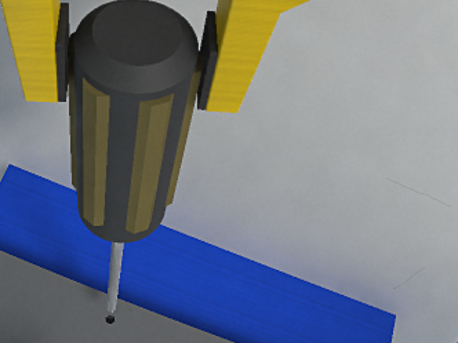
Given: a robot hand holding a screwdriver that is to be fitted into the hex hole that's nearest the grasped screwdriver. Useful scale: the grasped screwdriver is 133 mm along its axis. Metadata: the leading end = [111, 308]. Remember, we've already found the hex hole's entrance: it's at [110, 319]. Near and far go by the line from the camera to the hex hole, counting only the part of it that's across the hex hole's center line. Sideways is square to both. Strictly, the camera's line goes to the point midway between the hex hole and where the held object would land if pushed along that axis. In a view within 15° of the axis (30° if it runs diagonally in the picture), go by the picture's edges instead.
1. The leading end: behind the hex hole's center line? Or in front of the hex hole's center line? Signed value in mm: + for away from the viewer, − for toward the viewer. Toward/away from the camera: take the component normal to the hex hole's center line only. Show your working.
Leading end at [111, 308], hex hole at [110, 319]
Gap along the axis ≈ 8.6 mm
Pushed straight in, it lands at [106, 315]
Its miss has a component of 1.6 px away from the viewer
Scale that way ≈ 2.81 px/mm
Offset = 1.6 / 2.81 = 0.6 mm
Final answer: 0.6
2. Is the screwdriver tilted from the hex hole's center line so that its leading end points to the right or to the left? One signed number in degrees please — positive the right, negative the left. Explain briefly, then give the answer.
Leading end at [111, 308]
50 mm back along its center line: [117, 246]
If it were straight, that would be at [143, 254]
The difference has a component of 26.9 px to the left
At about 3.85 px/mm, that's 26.9 / 3.85 = 7.0 mm
Its back end leans asin(7.0 / 50) = 8° that way, so its leading end points to the right
Final answer: 8
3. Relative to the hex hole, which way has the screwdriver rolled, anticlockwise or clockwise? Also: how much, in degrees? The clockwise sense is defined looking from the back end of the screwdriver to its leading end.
Unclear from this view: probably between 26 deg clockwise and 10 deg anticlockwise. A closer look or another angle would help.
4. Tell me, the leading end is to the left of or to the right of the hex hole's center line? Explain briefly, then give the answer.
Leading end at [111, 308], hex hole at [110, 319]
Gap along the axis ≈ 8.6 mm
Pushed straight in, it lands at [106, 315]
Its miss has a component of 4.9 px to the left
Scale that way ≈ 2.97 px/mm
Offset = 4.9 / 2.97 = 1.6 mm
Final answer: left
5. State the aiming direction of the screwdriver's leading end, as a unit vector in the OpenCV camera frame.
[0.01, 0.53, 0.85]
